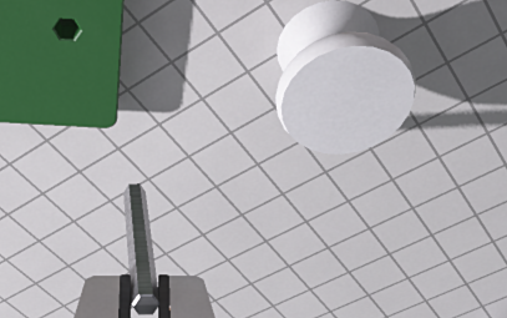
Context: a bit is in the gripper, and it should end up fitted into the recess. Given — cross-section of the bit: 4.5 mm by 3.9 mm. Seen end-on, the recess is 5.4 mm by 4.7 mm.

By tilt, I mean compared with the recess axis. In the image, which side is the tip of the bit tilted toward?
Left
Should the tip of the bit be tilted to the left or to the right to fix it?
The tip should be tilted to the right.
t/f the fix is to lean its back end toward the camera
false
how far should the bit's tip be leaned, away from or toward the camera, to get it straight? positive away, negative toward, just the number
-15°
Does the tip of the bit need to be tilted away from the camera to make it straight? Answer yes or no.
no
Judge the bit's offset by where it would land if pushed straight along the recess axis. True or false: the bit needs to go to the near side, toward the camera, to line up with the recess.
True
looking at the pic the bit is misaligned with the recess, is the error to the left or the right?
to the right
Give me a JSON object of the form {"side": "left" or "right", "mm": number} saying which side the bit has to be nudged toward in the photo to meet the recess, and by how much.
{"side": "left", "mm": 15.9}
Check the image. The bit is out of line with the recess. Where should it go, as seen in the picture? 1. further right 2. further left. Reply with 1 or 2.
2
